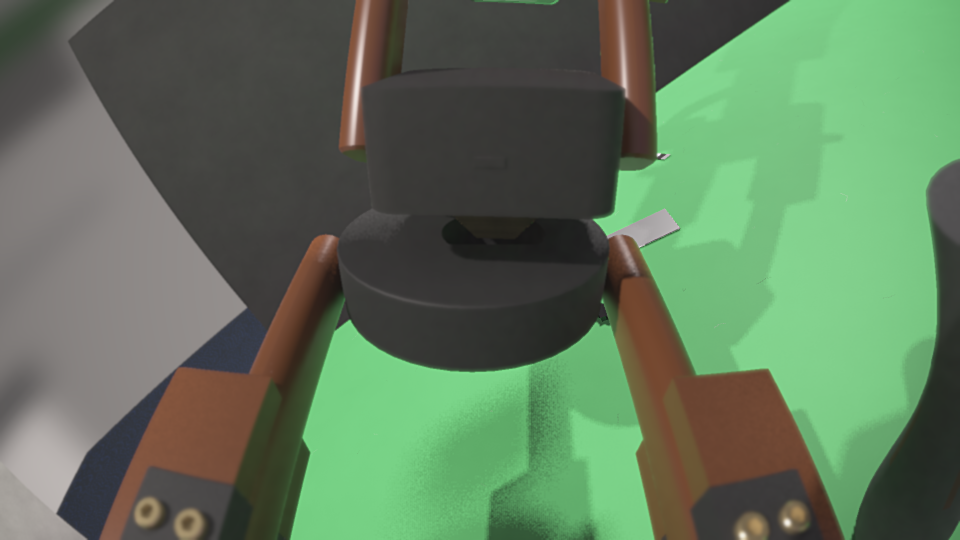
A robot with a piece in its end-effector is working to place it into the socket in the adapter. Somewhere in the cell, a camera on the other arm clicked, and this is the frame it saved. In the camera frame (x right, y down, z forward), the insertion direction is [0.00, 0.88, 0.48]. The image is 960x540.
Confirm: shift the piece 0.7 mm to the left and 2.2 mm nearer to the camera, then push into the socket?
No. That move goes the wrong way. Roll the piece 5° anticlockwise, as seen from its back end. Shift the piece 0.7 mm to the left and 2.2 mm further from the camera. Then push it straight in.
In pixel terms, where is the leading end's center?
(496, 232)
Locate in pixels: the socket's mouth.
(493, 231)
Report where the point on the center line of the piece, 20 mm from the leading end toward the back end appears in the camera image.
(496, 152)
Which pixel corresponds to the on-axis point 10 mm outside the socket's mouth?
(493, 193)
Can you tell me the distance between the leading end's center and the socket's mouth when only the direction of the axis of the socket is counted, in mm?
0.6
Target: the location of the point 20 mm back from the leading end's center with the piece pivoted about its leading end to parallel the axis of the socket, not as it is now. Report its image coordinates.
(497, 152)
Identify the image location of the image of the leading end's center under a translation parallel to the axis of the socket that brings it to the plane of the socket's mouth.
(496, 235)
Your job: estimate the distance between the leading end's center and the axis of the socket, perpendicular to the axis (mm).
2.3
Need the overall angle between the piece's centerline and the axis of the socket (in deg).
1
